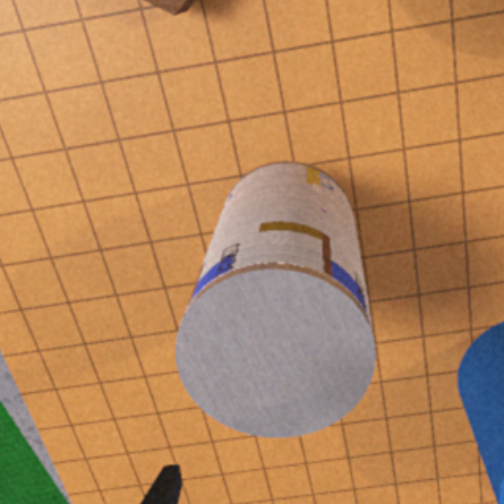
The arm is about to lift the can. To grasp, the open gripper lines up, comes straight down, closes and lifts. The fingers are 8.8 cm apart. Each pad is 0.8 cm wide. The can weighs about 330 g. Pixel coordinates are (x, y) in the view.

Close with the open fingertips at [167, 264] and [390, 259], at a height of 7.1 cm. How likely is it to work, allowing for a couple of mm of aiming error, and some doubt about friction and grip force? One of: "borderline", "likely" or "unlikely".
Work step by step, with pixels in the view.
Way in: clear.
The fingers overlap it by 5.1 cm from their tips.
Width at the pads: 6.3 cm
Once gripped, the pads press on it about 15° from head-on.
Weight: about 330 g
Center of mass: [283, 278], 1.2 cm horizontally from the middle of where it's gripped
The pads can hold that.
Answer: likely
